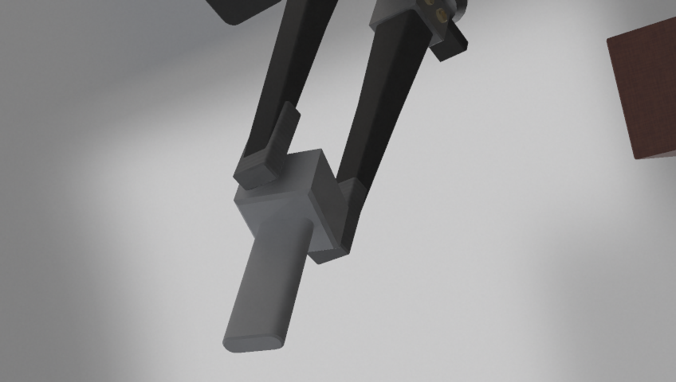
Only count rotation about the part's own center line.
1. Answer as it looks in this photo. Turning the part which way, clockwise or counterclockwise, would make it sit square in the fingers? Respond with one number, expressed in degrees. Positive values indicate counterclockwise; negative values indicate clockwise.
17
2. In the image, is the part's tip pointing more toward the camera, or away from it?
Toward
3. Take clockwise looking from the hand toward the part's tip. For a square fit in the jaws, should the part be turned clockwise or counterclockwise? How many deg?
Clockwise, 17 degrees
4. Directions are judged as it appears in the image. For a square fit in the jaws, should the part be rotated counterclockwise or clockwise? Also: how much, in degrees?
Counterclockwise, 17 degrees
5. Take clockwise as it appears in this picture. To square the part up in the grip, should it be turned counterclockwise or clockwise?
Counterclockwise
